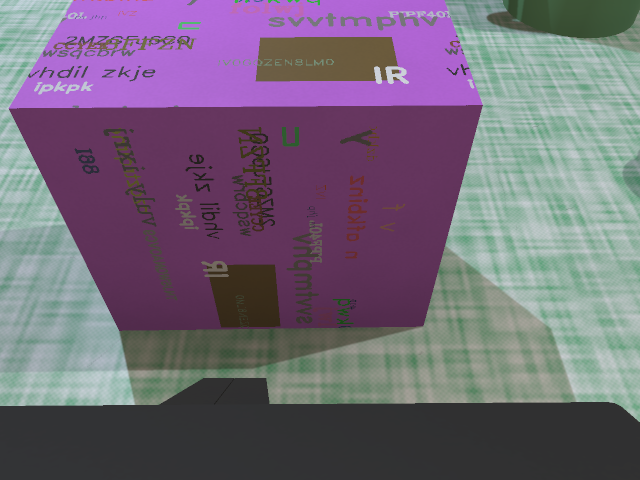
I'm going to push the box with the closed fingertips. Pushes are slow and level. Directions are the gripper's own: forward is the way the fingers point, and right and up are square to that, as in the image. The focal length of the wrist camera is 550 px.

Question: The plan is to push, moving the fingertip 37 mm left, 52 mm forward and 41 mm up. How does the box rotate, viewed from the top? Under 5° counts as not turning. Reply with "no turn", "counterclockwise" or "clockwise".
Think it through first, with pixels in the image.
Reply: The push goes from [235, 391] to [130, 184].
In the image, it goes mostly up.
The center of mass is at [266, 176].
The push's line passes left of the center of mass.
Pushing up, left of the center of mass, turns it clockwise.
Answer: clockwise

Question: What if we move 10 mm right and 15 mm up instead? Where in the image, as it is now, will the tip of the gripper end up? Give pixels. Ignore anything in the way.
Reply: [282, 326]

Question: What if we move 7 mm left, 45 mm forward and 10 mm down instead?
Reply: [234, 357]
